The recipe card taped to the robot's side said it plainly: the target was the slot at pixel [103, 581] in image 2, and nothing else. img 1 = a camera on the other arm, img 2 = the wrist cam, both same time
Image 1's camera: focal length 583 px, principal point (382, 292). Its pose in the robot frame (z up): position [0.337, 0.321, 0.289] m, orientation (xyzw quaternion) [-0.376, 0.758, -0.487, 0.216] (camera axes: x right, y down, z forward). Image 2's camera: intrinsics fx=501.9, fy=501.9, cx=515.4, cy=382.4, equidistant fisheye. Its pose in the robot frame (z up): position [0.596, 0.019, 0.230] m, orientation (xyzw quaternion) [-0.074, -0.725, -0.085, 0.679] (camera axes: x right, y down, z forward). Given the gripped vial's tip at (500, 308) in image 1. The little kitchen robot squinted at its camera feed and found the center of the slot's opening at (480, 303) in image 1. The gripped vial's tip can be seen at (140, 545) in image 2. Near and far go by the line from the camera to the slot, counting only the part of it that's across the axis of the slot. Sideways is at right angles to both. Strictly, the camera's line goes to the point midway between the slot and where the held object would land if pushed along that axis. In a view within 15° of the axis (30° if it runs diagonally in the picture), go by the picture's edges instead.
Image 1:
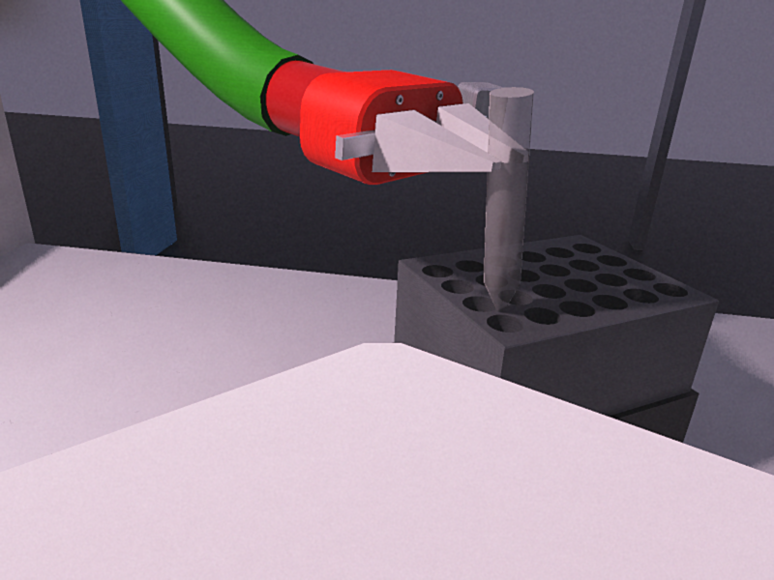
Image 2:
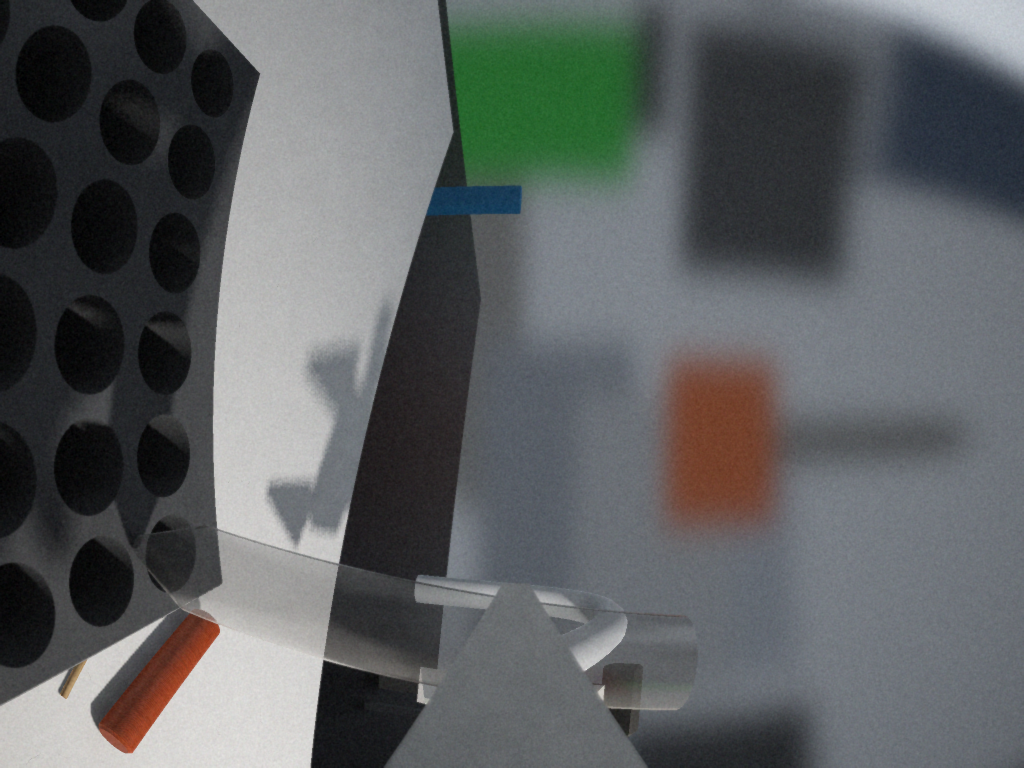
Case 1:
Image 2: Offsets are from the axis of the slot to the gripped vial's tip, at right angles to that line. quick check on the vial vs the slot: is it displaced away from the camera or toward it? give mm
away from the camera, 8.2 mm

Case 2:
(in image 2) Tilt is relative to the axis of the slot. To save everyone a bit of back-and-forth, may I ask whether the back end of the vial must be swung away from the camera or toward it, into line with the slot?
Toward

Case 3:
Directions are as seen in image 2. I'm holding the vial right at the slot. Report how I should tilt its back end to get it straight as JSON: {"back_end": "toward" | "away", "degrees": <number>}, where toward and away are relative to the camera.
{"back_end": "toward", "degrees": 6}

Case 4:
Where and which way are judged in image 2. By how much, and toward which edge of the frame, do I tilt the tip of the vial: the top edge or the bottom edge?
5° toward the bottom edge

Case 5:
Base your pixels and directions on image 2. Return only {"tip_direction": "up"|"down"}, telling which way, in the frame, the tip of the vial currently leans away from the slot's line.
{"tip_direction": "up"}

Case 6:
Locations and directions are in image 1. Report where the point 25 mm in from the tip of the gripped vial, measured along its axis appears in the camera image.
(502, 271)

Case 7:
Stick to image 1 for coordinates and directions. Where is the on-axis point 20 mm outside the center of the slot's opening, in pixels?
(483, 272)

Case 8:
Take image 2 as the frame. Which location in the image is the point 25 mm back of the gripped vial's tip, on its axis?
(223, 578)

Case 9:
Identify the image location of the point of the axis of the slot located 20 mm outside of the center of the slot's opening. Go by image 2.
(164, 603)

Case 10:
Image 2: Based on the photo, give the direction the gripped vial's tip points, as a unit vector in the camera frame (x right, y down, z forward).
[-0.99, -0.16, 0.02]

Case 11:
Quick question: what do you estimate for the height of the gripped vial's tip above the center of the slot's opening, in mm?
1.7

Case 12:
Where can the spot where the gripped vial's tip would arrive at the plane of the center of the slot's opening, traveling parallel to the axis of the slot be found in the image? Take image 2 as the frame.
(135, 544)

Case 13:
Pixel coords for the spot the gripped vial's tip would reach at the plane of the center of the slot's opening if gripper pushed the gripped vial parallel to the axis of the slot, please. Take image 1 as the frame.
(500, 311)

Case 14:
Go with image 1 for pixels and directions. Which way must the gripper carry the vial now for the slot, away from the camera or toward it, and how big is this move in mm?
Away from the camera, 6.3 mm.

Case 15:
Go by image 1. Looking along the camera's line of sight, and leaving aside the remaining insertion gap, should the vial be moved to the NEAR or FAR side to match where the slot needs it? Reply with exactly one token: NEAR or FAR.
FAR
